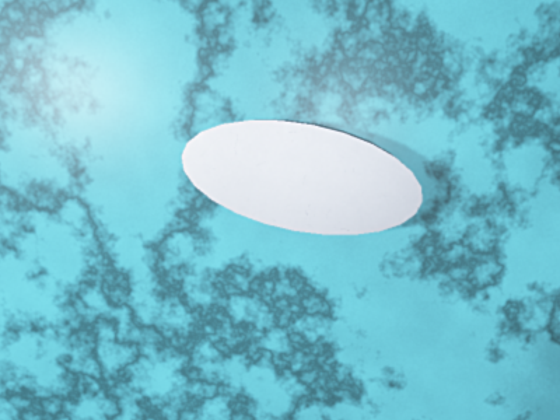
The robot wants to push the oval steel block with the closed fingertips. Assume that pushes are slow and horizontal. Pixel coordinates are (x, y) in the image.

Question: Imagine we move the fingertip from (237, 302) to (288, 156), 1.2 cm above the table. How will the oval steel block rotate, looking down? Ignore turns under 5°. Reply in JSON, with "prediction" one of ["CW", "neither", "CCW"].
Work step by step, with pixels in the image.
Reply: In the image, it goes mostly up.
The center of mass is at (305, 175).
The push's line passes left of the center of mass.
Pushing up, left of the center of mass, turns it clockwise.
Answer: {"prediction": "CW"}
